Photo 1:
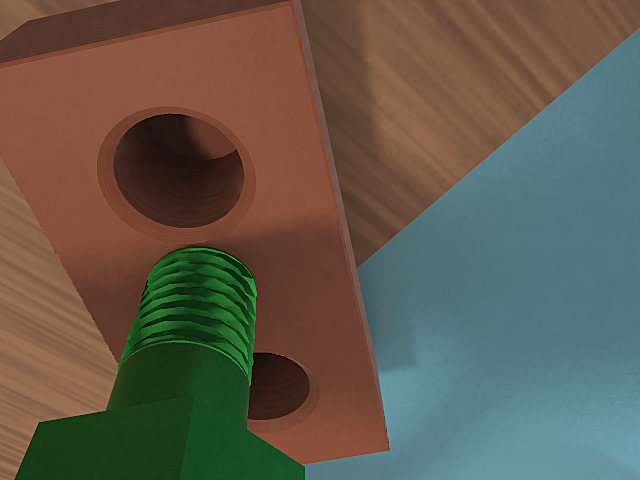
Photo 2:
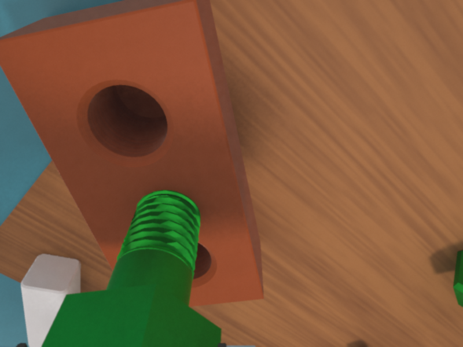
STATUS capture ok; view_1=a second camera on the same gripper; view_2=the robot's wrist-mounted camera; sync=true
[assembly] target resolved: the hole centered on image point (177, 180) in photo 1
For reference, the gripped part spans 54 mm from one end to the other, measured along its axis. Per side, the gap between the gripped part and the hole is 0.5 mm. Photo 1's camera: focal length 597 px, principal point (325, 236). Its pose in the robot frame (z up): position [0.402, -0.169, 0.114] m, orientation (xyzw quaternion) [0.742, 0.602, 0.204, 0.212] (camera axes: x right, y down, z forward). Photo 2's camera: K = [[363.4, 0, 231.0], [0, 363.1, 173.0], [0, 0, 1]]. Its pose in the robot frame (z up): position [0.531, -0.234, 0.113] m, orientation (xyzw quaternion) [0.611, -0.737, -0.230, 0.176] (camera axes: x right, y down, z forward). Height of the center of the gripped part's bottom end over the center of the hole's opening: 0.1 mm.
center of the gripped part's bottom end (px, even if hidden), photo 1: (203, 287)
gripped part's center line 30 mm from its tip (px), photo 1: (176, 424)
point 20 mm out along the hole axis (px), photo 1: (153, 253)
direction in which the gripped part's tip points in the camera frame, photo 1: [-0.05, -0.56, 0.83]
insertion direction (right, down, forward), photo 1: [-0.05, -0.56, 0.83]
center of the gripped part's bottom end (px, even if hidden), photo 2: (169, 214)
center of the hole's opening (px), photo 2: (180, 264)
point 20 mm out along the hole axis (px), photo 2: (170, 317)
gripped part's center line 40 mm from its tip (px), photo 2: (138, 337)
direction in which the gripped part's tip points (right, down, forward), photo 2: [0.02, -0.55, 0.83]
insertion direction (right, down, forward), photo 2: [0.02, -0.55, 0.83]
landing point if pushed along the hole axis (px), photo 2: (169, 214)
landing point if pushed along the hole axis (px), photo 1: (203, 287)

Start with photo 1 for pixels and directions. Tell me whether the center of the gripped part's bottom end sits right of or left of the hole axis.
right

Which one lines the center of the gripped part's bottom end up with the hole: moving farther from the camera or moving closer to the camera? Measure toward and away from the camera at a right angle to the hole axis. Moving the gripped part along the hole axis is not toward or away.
closer

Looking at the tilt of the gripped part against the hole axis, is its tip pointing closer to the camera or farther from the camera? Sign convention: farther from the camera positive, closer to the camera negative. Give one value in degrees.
0.0

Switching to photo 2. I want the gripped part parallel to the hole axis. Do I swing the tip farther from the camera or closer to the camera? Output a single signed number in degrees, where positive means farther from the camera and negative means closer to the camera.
0.0
